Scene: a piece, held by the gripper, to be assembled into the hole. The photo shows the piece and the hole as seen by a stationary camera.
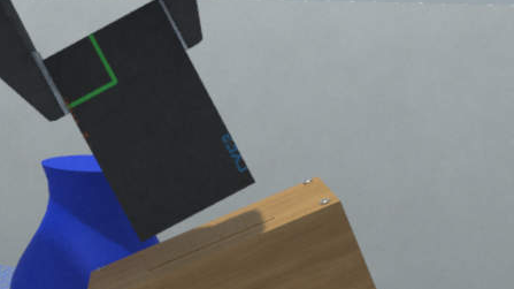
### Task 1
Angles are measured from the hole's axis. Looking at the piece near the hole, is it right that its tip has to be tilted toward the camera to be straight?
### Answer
No
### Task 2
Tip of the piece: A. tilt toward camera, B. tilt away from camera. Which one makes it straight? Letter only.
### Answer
B
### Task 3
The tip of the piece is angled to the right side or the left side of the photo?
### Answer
It is angled to the right side.
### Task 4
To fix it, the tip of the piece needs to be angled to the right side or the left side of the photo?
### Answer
It needs to be angled to the left side.
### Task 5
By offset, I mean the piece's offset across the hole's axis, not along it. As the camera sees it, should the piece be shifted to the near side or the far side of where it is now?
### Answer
the near side
